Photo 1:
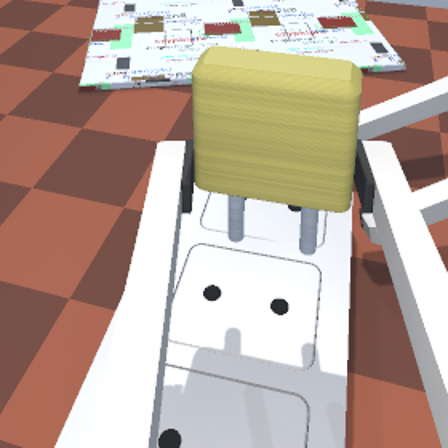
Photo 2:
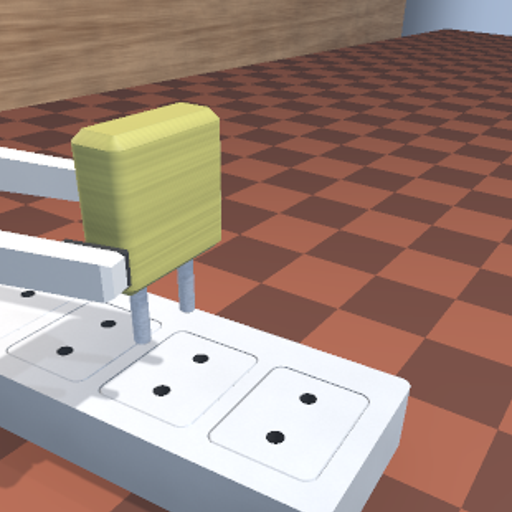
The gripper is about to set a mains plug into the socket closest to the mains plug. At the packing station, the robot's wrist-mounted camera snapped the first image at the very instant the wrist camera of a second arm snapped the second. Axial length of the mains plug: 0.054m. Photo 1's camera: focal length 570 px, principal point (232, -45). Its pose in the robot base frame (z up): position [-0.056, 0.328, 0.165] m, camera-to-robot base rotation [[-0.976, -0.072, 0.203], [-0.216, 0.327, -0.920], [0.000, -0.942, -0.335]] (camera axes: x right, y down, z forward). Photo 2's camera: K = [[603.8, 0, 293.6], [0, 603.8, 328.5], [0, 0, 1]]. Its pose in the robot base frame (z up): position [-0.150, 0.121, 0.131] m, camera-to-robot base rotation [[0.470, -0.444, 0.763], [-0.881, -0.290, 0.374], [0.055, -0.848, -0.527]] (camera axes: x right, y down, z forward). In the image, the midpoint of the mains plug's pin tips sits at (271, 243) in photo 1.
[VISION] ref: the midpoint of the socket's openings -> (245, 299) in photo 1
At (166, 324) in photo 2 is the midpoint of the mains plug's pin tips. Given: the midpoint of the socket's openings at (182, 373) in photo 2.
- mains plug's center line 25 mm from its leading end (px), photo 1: (273, 166)
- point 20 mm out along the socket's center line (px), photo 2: (179, 316)
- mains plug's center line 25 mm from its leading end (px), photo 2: (159, 239)
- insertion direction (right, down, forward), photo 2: [-0.06, 0.85, 0.53]
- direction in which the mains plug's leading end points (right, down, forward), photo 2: [-0.05, 0.85, 0.53]
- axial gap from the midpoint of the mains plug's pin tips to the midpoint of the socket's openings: 20.8 mm
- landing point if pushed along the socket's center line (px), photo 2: (170, 386)
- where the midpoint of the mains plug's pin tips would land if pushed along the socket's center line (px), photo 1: (269, 301)
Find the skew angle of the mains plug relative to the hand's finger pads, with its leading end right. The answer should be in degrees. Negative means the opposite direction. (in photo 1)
-0.1
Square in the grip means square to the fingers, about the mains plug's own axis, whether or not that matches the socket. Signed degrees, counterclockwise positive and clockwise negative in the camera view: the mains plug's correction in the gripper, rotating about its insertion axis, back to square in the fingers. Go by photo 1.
12.5°
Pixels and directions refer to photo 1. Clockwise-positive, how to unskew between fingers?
-12.5°
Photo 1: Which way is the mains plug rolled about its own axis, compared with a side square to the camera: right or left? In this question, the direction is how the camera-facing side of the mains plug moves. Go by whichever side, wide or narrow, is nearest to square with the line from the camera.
left
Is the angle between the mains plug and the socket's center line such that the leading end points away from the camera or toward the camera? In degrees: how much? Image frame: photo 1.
0.4 degrees away
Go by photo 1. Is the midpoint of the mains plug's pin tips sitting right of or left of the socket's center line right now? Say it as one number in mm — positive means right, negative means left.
6.6
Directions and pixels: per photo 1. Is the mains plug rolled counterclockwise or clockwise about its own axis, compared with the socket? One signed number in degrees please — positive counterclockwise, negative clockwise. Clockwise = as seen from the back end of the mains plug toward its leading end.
0.0
